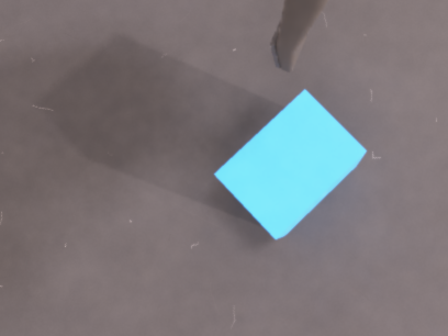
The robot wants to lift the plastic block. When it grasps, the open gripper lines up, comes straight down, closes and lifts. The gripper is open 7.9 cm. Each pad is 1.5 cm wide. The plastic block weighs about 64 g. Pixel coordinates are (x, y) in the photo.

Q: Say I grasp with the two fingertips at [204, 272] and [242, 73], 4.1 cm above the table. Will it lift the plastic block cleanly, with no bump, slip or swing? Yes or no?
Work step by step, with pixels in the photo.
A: Way in: clear.
The fingers overlap it by 0.3 cm from their tips.
They meet a corner or a slope.
That's too steep for friction to hold.
Answer: No
